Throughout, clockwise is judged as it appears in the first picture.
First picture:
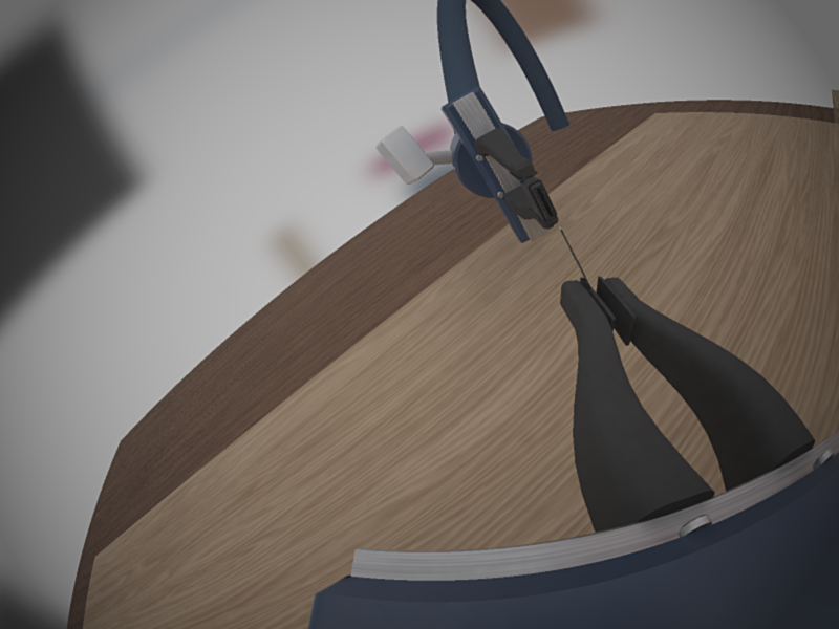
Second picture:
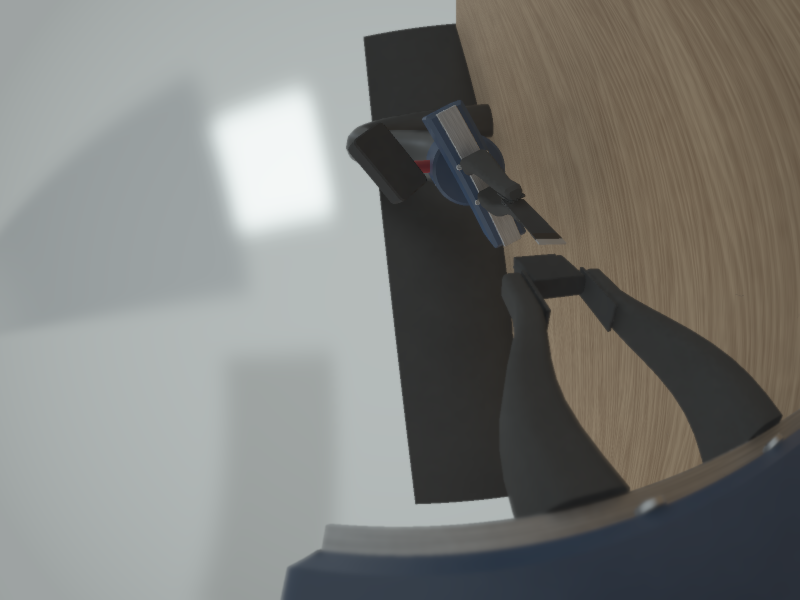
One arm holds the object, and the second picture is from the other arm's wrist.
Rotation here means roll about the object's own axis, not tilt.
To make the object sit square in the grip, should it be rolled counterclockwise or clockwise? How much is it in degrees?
Clockwise, 28°
